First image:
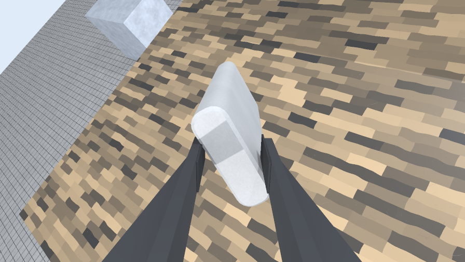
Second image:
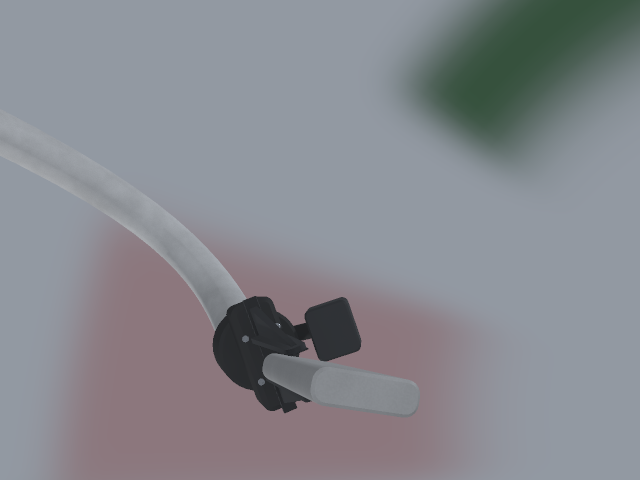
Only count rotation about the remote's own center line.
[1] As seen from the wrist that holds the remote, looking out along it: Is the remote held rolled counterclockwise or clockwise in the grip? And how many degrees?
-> Counterclockwise, 31°
